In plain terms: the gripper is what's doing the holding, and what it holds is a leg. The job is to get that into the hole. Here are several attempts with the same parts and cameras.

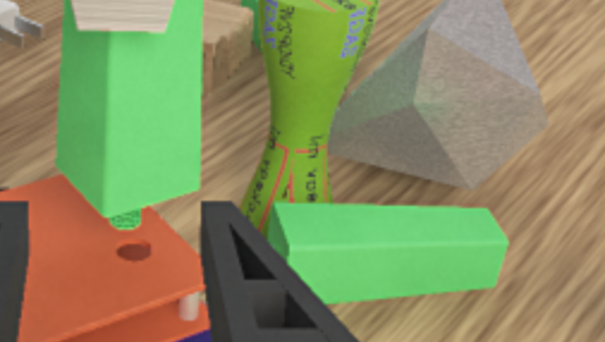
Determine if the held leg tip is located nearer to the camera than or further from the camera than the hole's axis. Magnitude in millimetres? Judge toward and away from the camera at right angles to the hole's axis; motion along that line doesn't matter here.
Further, 1 mm
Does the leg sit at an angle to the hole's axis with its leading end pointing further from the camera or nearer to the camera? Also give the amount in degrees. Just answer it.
0°
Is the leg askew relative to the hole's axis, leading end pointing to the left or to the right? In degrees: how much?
0°
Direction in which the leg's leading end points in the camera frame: [-0.02, 0.80, 0.60]

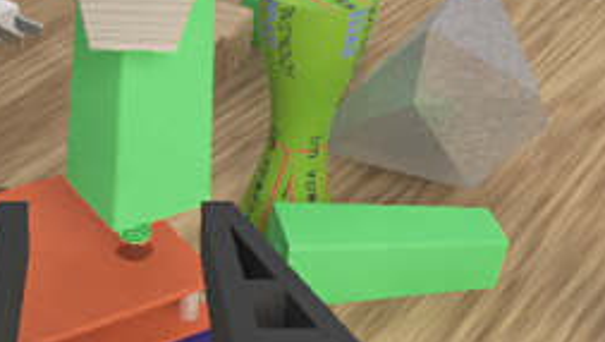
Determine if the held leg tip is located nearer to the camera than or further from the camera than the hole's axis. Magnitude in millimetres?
0 mm
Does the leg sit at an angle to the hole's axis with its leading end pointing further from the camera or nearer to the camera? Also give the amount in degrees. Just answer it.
0°
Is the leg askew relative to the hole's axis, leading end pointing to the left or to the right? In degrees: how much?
0°
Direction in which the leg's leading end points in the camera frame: [-0.02, 0.80, 0.60]

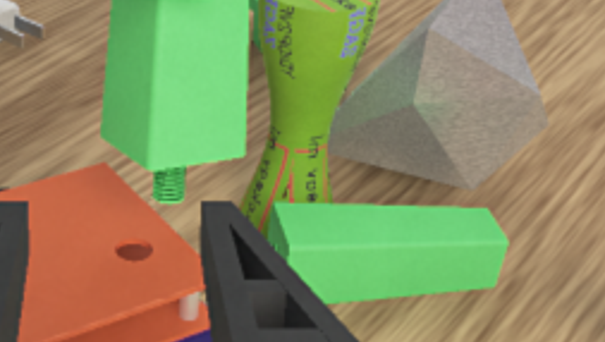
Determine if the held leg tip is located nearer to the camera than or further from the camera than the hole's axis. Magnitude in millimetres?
Further, 2 mm
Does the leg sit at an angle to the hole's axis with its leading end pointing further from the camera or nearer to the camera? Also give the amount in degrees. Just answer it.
Nearer, 12°
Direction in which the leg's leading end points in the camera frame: [-0.03, 0.90, 0.43]

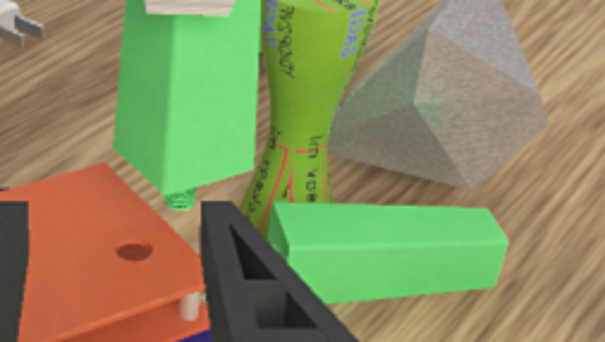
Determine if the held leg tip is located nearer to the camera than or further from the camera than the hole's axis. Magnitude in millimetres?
Further, 12 mm
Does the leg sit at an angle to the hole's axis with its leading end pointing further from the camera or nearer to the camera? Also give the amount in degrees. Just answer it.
Nearer, 1°
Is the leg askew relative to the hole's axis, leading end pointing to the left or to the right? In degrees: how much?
0°
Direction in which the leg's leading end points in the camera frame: [-0.02, 0.81, 0.58]
